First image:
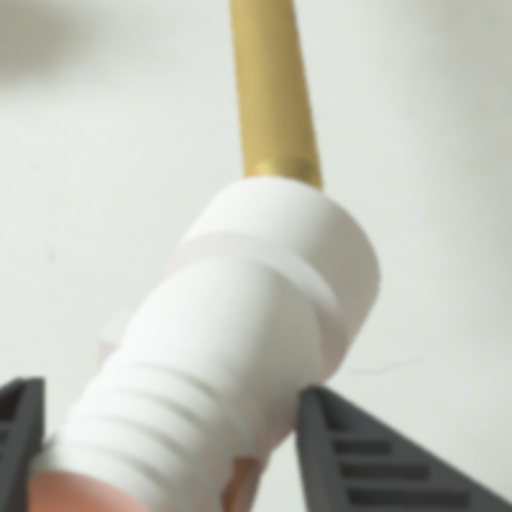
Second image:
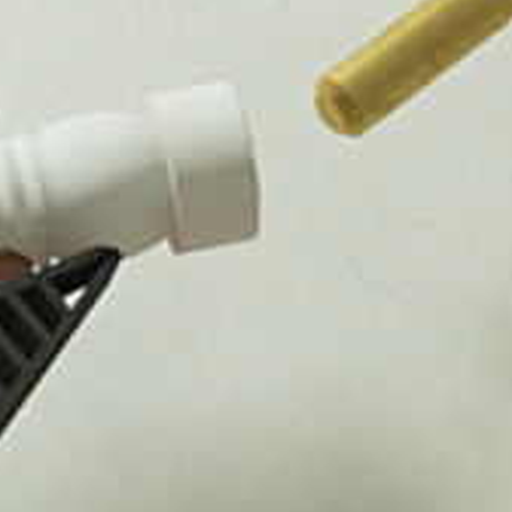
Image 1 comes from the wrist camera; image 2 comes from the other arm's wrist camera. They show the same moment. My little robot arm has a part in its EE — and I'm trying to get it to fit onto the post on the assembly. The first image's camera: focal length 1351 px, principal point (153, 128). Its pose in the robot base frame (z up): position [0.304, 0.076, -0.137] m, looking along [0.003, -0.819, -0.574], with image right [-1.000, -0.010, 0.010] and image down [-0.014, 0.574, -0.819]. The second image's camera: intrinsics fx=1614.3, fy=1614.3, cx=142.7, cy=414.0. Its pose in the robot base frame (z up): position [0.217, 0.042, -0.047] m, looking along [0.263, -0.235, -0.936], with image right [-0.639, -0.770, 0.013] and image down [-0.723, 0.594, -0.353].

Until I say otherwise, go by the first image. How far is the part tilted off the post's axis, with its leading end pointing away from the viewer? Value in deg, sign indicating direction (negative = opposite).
5
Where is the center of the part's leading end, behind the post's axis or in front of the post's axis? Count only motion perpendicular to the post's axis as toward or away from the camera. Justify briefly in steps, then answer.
The first image: leading end at (290, 256), post at (285, 197)
The second image: leading end at (239, 161), post at (329, 115)
Let g be the gap along the axis, d the offset away from the first image's camera, and s the offset to the right in the first image
s ≈ -0.3 mm
In the first image it looks 6.6 mm out along the axis: 0.62 g + 0.79 d = 6.6
In the second image it looks 12.9 mm out along the axis: 0.9 g + 0.37 d - 0.21 s = 12.9
Solving: g = 16.0 mm, d = -4.2 mm
Answer: In front
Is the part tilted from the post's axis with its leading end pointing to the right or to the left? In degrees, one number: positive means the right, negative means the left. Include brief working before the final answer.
Leading end at (290, 256)
30 mm back along its center line: (170, 439)
If it were straight, that would be at (316, 470)
The difference has a component of 142.0 px to the left
At about 10.79 px/mm, that's 142.0 / 10.79 = 13.2 mm
Its back end leans asin(13.2 / 30) = 26° that way, so its leading end points to the right
Answer: 26
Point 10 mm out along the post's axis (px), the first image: (291, 250)
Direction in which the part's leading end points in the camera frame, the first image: [0.45, -0.50, 0.74]
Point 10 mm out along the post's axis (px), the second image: (274, 156)
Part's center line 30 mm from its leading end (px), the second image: (16, 205)
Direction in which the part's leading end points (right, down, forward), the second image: [0.97, -0.21, 0.11]
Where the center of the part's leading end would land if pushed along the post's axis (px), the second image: (328, 94)
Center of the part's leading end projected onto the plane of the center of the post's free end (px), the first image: (279, 170)
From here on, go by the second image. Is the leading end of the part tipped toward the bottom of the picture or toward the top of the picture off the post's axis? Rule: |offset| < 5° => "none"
Down
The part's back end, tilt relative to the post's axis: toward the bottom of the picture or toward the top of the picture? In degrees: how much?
Up, 25°
